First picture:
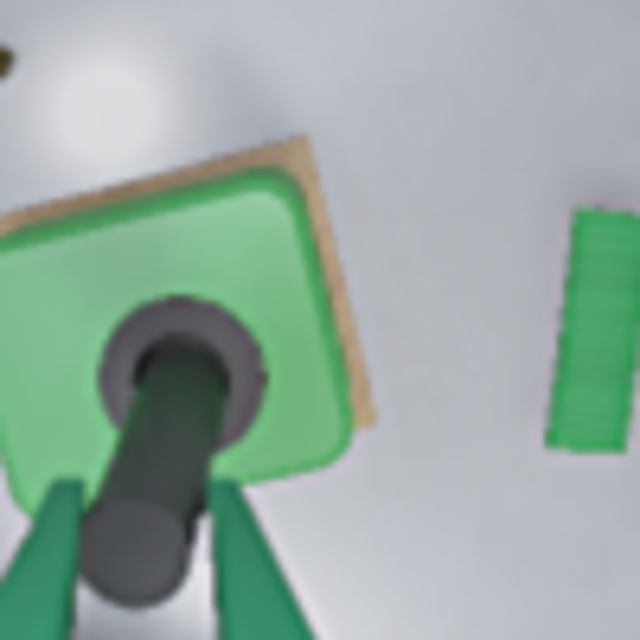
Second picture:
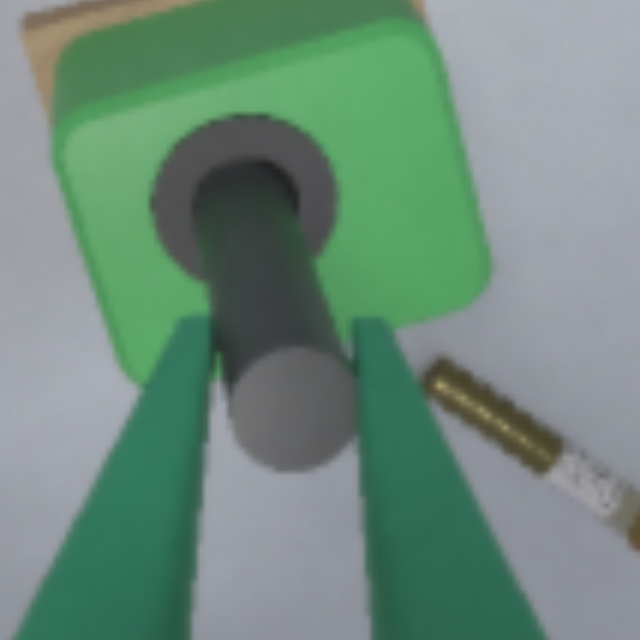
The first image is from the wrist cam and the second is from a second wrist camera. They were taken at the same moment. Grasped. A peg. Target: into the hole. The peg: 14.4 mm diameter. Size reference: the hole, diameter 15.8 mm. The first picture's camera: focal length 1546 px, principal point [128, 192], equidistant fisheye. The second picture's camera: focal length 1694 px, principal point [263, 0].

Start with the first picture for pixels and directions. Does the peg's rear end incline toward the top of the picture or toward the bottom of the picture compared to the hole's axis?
Down

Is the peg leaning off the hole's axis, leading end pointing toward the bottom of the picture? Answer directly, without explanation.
No
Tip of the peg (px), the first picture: [184, 389]
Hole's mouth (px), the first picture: [181, 381]
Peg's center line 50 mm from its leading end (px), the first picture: [148, 508]
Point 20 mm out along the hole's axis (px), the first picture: [168, 409]
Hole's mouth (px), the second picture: [246, 206]
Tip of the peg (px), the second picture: [242, 210]
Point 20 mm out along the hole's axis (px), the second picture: [259, 267]
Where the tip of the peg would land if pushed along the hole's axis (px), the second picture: [240, 201]
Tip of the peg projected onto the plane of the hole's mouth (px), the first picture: [186, 385]
